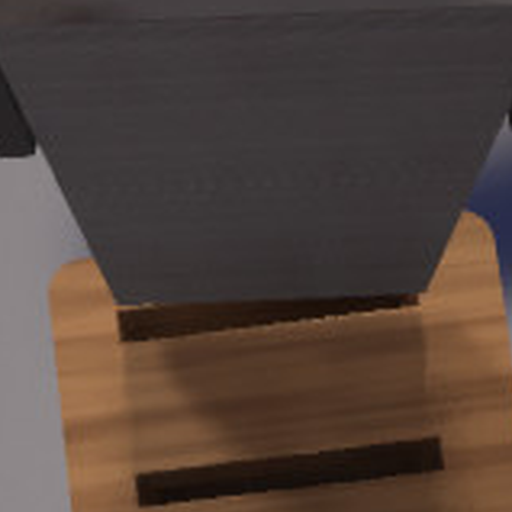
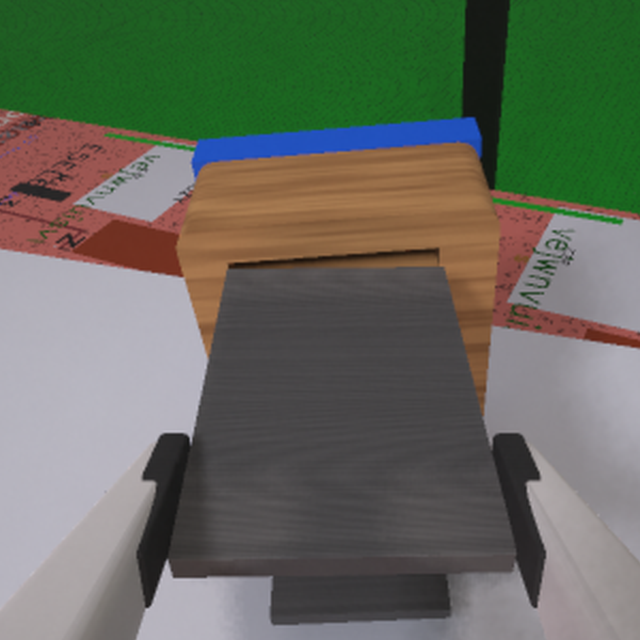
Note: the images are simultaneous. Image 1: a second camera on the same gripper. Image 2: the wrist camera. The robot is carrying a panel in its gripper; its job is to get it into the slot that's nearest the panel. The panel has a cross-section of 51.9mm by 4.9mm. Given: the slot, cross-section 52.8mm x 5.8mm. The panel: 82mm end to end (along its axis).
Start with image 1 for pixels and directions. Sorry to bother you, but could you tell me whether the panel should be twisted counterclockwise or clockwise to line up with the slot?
Counterclockwise
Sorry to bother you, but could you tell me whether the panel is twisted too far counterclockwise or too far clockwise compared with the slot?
Clockwise
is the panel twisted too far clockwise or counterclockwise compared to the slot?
clockwise
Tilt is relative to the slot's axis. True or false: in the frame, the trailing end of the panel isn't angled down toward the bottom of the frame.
True
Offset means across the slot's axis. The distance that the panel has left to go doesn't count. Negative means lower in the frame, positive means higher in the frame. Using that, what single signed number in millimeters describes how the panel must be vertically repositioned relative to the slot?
-2.1 mm
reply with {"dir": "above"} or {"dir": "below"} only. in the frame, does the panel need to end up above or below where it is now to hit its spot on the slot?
{"dir": "below"}
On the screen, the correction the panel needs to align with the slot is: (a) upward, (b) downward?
(b) downward
